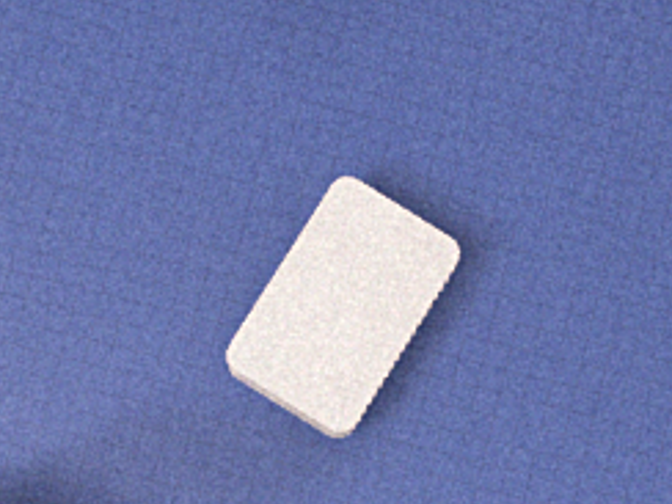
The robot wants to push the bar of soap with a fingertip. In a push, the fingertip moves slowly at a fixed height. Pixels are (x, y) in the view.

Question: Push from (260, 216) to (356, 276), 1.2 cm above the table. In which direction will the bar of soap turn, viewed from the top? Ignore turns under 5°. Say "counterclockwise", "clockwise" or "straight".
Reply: clockwise
